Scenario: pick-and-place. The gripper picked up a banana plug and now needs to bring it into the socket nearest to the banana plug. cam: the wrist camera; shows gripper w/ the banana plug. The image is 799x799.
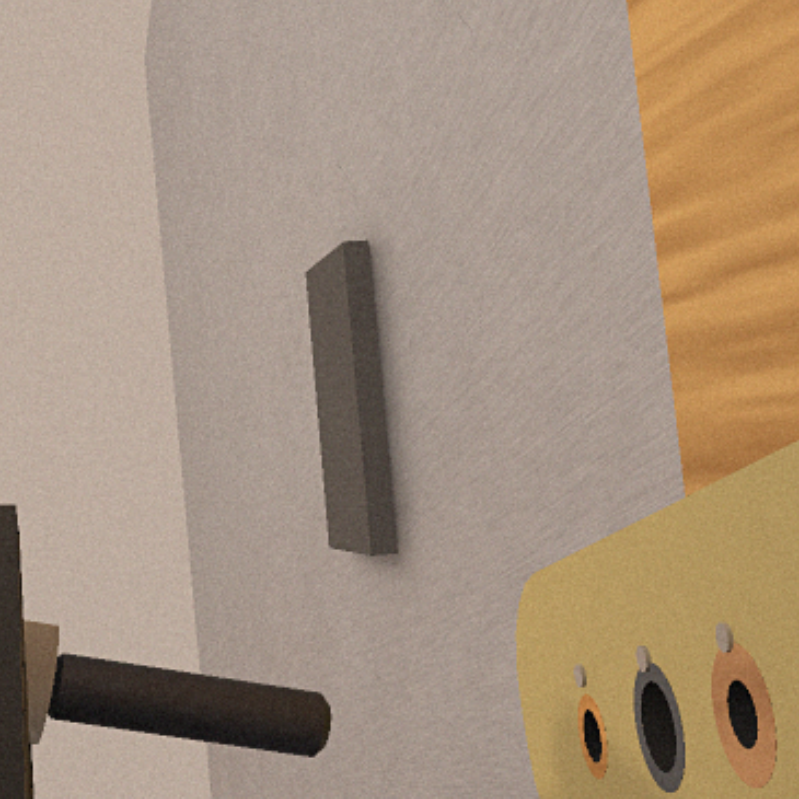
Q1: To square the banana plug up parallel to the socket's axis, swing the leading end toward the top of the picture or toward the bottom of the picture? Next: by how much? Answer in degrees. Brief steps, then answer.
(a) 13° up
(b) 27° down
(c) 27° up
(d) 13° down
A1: Leading end at [324, 726]
10 mm back along its center line: [172, 703]
If it were straight, that would be at [169, 742]
The difference has a component of 38.4 px toward the top of the picture
At about 16.63 px/mm, that's 38.4 / 16.63 = 2.3 mm
Its back end leans asin(2.3 / 10) = 13° that way, so its leading end points toward the bottom of the picture
Answer: a

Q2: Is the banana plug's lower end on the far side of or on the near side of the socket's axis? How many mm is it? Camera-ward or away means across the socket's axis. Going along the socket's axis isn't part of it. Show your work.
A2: Leading end at [324, 726], socket at [742, 714]
Gap along the axis ≈ 28.8 mm
Pushed straight in, it lands at [747, 681]
Its miss has a component of 10.9 px to the near side
Scale that way ≈ 6.22 px/mm
Offset = 10.9 / 6.22 = 1.8 mm
Answer: 1.8 mm to the near side

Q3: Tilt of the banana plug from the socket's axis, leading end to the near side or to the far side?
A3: far side
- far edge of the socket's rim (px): [729, 715]
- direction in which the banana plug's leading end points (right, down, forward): [0.97, 0.20, 0.16]
